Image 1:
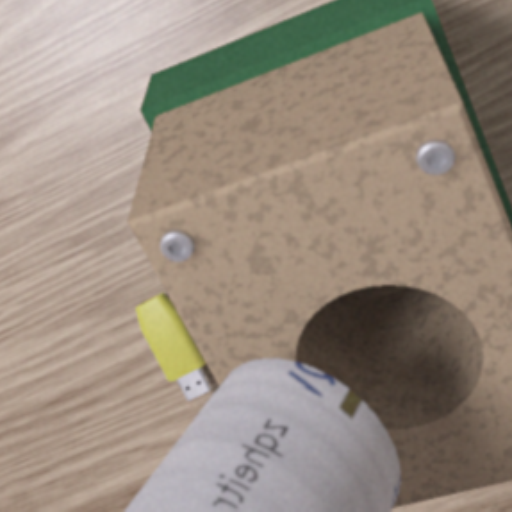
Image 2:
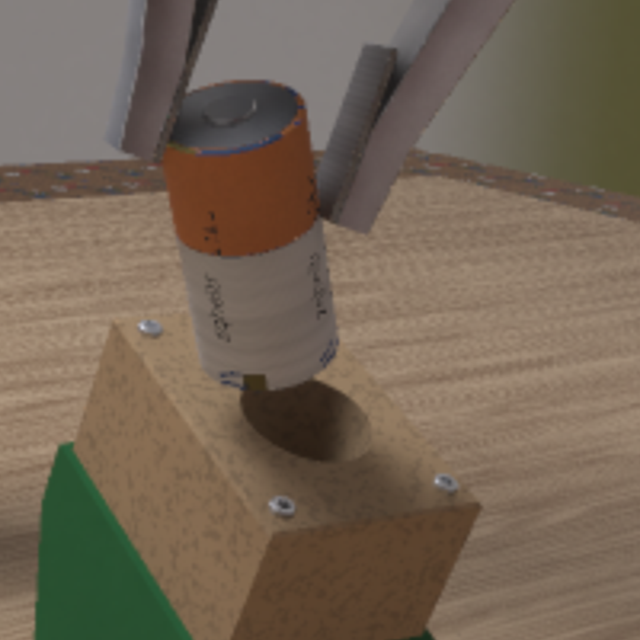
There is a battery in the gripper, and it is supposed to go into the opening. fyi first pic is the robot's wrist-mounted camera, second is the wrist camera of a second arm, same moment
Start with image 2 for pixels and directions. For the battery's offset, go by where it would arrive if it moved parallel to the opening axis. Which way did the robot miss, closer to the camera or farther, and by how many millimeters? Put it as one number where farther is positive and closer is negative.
-5.6 mm
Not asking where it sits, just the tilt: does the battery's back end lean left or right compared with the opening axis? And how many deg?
Left, 23.4°
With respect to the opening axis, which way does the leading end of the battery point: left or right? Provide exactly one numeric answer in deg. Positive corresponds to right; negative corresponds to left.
23.4
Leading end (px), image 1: [304, 442]
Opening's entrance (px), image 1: [387, 360]
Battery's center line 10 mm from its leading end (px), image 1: [272, 495]
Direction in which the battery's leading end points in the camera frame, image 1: [0.52, -0.35, 0.78]
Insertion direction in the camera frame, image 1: [0.12, -0.40, 0.91]
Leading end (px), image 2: [268, 349]
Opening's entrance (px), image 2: [306, 416]
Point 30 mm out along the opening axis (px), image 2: [356, 289]
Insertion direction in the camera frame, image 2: [-0.24, 0.83, 0.50]
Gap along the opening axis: 14.7 mm
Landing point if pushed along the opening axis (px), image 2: [246, 410]
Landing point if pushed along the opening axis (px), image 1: [301, 364]
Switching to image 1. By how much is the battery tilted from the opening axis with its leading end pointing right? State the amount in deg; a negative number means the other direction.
24.2
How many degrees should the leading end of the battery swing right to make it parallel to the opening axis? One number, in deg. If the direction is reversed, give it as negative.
-24.2
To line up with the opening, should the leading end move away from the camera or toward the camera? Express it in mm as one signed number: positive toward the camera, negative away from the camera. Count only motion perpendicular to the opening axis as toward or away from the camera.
0.1
